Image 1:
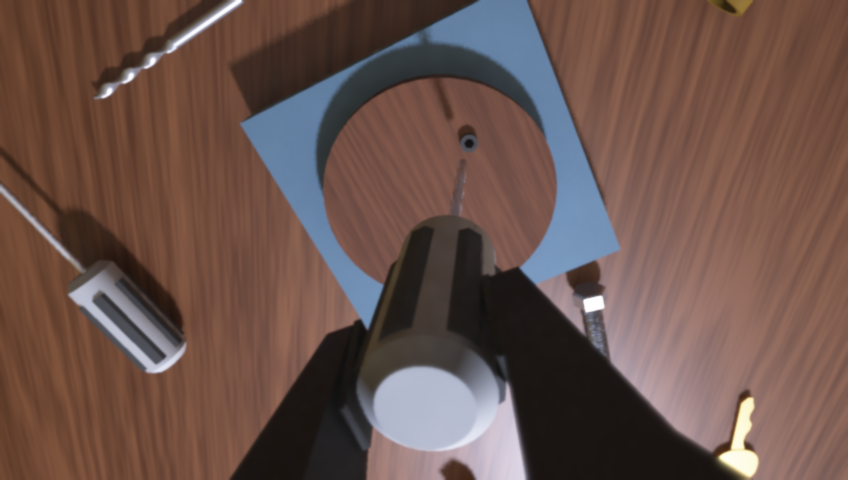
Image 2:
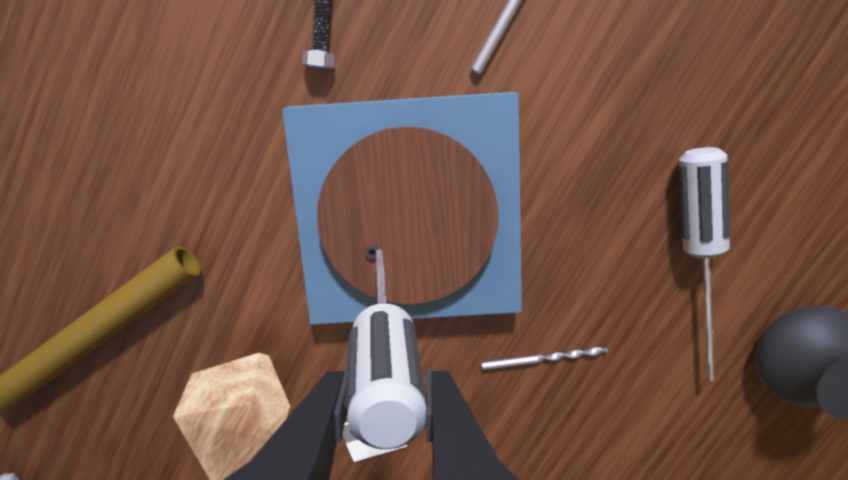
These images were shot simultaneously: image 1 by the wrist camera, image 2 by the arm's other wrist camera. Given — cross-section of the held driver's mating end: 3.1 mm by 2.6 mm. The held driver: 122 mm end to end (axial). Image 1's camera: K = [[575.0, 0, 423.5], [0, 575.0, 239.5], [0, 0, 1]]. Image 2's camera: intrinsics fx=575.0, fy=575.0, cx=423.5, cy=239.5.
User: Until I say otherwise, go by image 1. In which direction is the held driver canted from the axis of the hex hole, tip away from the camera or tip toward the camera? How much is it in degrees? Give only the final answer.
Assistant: away, 2°
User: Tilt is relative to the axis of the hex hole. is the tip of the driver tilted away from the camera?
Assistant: yes
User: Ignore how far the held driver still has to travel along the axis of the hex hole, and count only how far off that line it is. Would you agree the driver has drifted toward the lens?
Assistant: No
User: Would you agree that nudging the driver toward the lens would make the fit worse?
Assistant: No
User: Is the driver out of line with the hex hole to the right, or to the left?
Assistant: left
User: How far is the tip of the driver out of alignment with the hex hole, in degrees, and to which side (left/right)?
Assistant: 6 degrees, right
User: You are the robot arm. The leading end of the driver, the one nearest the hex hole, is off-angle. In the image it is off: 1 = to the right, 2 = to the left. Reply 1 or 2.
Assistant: 1
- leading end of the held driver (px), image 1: (462, 162)
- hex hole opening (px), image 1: (469, 143)
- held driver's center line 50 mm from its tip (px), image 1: (454, 218)
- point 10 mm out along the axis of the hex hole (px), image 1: (471, 151)
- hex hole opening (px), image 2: (372, 252)
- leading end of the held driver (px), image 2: (379, 251)
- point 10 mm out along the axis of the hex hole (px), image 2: (370, 259)
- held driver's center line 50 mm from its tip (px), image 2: (381, 300)
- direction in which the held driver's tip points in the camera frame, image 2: [-0.09, -0.34, 0.94]
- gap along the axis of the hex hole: 8.0 mm
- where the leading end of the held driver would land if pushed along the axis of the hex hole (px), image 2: (380, 246)
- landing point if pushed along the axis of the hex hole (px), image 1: (461, 155)
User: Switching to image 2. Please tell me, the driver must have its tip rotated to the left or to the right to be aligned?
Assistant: To the right.
